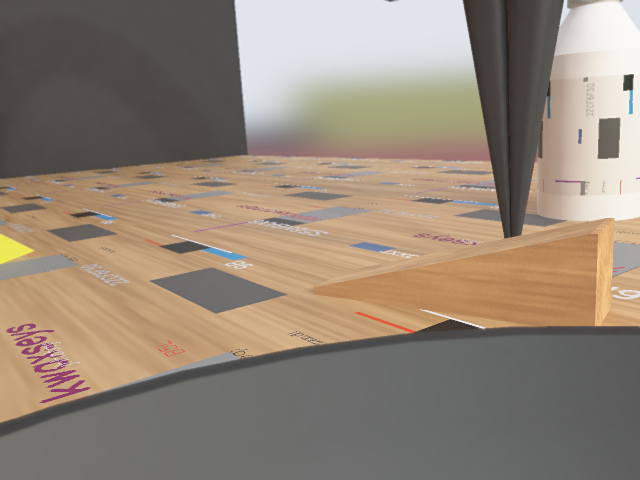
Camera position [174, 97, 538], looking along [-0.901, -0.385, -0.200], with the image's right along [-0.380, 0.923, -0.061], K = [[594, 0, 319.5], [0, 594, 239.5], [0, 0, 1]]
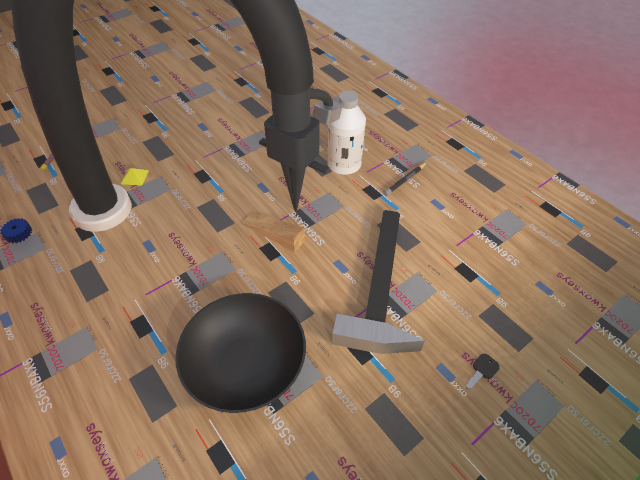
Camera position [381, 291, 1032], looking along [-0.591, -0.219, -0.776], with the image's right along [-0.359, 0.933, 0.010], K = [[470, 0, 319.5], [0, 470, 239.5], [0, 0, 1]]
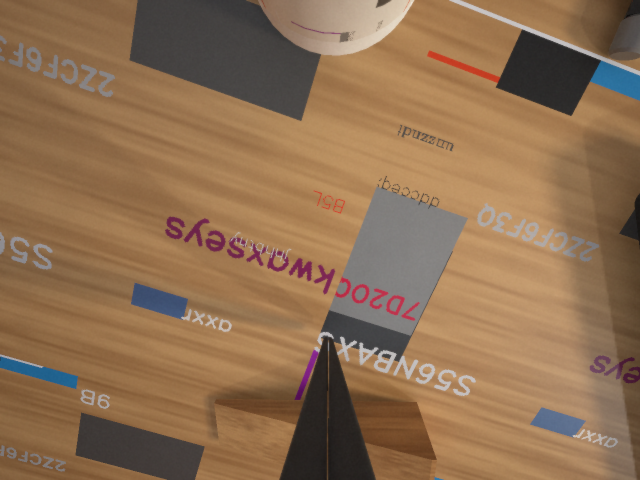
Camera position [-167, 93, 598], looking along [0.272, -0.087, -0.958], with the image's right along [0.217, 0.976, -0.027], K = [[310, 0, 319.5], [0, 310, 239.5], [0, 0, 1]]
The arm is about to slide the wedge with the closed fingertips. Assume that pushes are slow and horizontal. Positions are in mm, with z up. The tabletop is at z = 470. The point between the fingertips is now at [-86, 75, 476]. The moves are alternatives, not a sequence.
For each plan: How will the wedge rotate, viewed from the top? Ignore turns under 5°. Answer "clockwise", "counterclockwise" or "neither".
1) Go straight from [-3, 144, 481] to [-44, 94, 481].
counterclockwise
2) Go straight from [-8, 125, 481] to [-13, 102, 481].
neither
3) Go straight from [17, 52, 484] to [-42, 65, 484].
clockwise
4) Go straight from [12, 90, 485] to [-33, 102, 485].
counterclockwise
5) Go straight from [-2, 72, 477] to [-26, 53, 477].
clockwise
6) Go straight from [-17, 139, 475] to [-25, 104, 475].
neither
